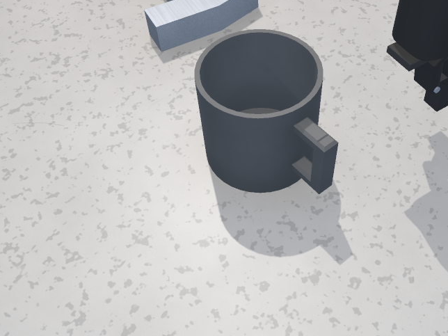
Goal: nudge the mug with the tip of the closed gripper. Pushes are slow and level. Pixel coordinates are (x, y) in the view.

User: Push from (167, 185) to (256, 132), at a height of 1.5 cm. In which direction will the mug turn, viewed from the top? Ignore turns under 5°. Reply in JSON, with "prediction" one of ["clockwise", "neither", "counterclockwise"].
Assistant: {"prediction": "clockwise"}
